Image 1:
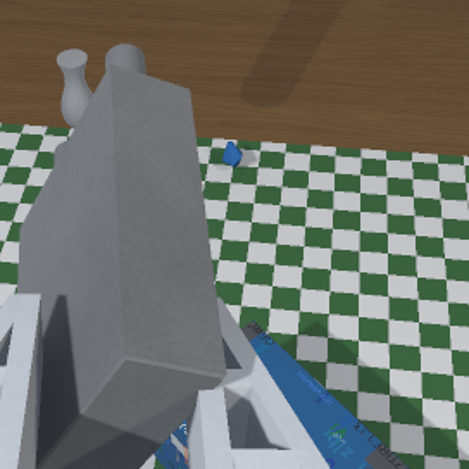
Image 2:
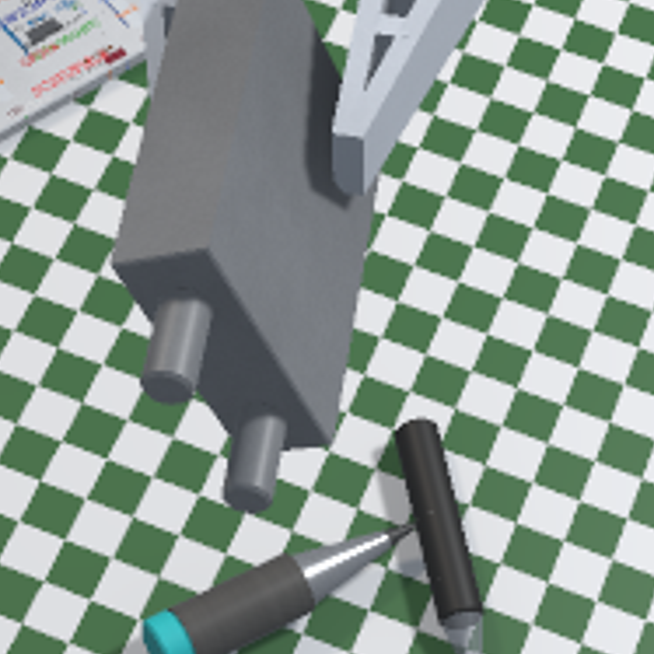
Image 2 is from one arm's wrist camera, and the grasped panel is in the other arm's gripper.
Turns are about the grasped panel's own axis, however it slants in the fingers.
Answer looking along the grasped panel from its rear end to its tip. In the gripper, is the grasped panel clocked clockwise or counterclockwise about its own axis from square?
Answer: clockwise

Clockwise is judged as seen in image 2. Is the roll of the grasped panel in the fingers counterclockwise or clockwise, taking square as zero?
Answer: counterclockwise
